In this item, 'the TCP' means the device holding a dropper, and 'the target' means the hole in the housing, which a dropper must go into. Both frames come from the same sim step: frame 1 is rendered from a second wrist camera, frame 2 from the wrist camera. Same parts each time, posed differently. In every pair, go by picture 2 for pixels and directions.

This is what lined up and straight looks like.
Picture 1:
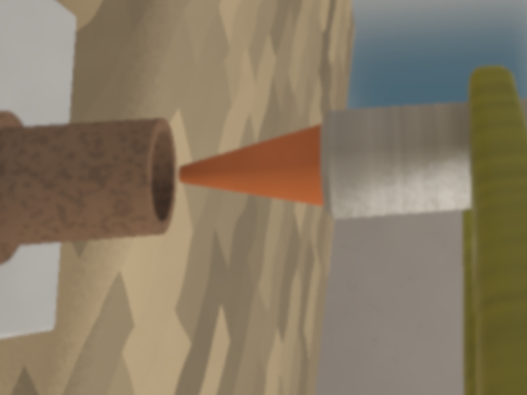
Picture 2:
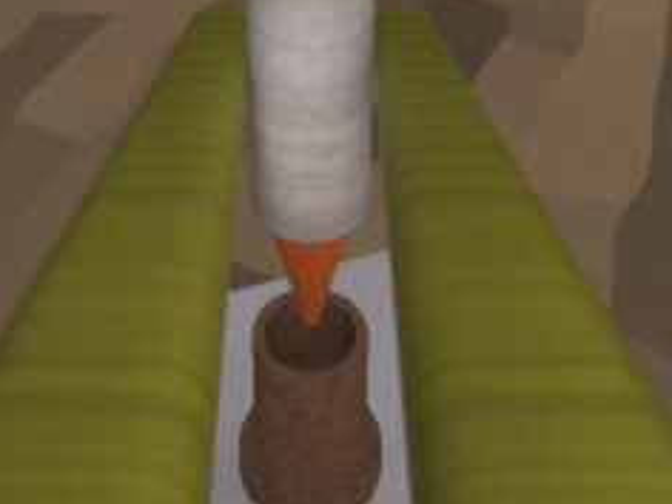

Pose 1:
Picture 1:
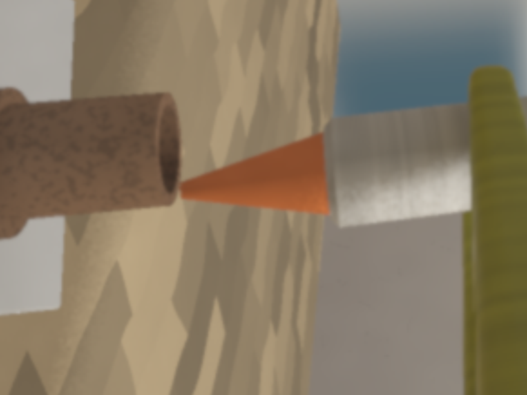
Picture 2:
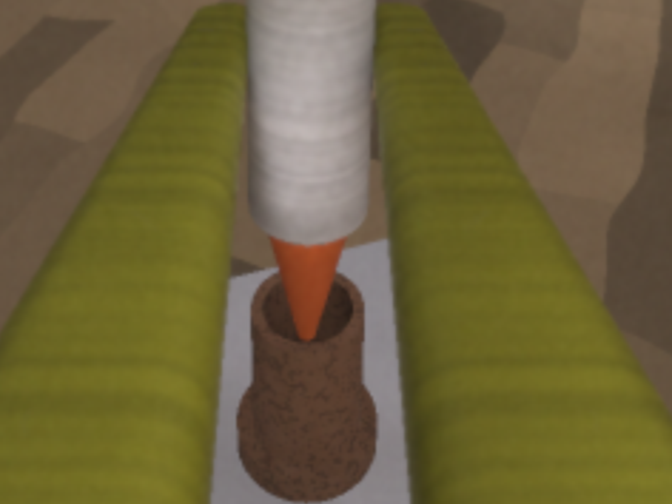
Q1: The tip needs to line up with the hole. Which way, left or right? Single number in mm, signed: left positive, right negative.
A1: -0.1
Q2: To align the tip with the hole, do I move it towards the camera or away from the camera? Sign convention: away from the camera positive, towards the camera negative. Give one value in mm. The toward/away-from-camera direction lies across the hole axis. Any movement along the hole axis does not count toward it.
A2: 5.8
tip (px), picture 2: (306, 333)
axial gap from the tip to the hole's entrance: 1.8 mm
